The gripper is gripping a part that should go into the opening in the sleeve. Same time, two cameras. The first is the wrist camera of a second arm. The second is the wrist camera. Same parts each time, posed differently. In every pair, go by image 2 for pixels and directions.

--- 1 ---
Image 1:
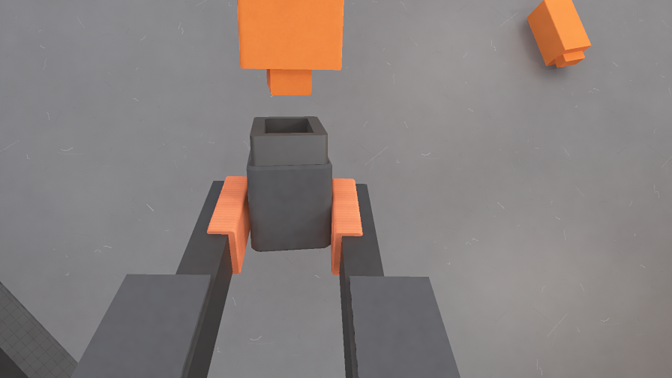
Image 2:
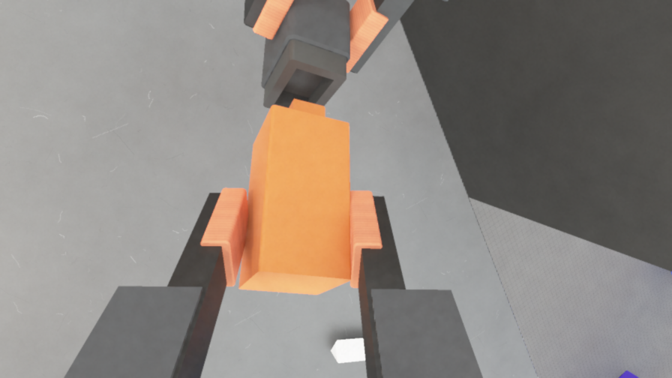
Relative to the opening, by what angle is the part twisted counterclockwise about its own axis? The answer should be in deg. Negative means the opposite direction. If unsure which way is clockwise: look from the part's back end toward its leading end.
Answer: 3
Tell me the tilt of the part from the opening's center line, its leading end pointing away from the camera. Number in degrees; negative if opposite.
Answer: 2
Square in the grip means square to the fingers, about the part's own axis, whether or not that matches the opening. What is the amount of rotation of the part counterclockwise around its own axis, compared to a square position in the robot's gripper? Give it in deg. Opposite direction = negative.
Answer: -20
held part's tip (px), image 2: (299, 117)
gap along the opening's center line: 11.0 mm

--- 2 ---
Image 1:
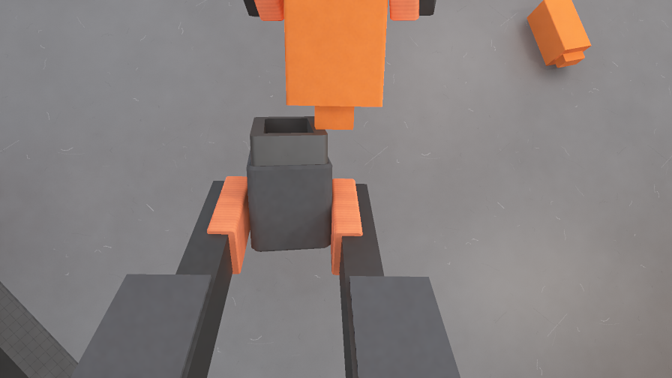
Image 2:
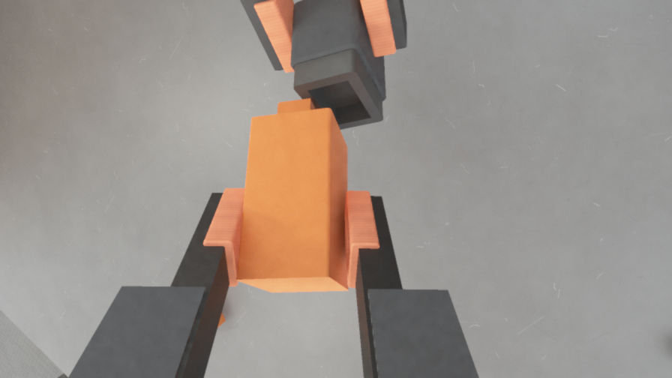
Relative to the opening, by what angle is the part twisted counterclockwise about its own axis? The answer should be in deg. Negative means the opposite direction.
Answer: -10
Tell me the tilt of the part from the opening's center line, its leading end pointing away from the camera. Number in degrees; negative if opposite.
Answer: 0
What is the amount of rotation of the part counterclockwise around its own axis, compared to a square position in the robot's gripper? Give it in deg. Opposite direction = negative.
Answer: 15
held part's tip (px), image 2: (303, 115)
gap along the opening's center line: 0.1 mm

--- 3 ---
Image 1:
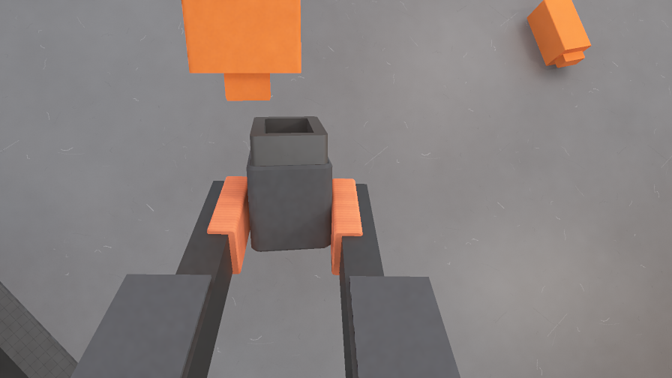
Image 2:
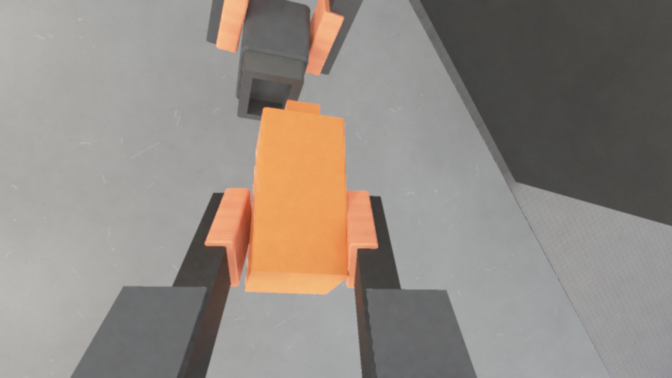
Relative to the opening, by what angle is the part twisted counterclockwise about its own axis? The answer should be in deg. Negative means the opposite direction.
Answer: 1
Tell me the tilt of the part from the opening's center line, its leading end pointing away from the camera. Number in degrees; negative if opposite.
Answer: 3
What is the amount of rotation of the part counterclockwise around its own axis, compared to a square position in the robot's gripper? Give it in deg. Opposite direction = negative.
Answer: -12
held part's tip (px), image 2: (298, 118)
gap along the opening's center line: 10.7 mm

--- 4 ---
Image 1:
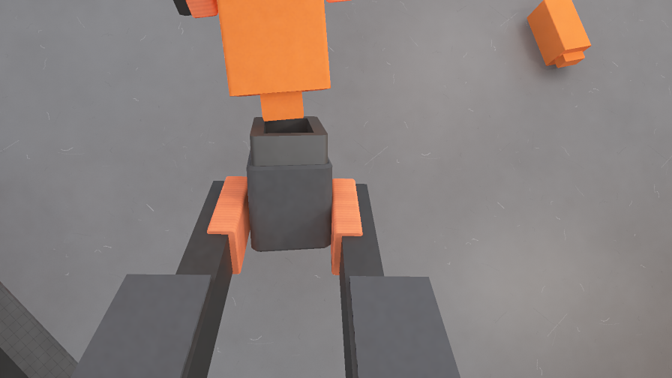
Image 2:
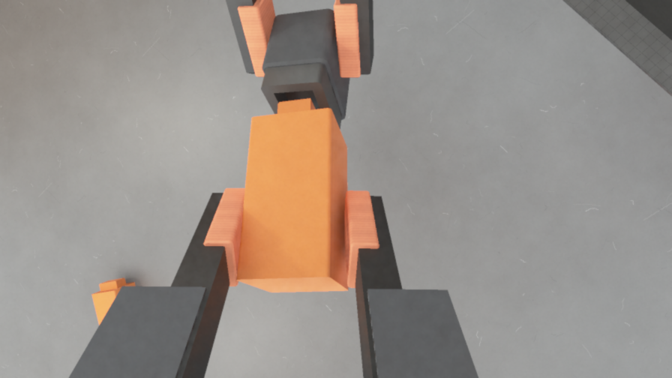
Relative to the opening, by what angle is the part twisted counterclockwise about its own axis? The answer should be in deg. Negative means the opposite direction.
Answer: -1
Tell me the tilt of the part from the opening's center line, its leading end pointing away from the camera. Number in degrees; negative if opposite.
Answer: -5
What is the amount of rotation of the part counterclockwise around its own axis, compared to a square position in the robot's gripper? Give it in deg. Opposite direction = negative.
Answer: 15
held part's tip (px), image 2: (303, 115)
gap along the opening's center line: 2.7 mm
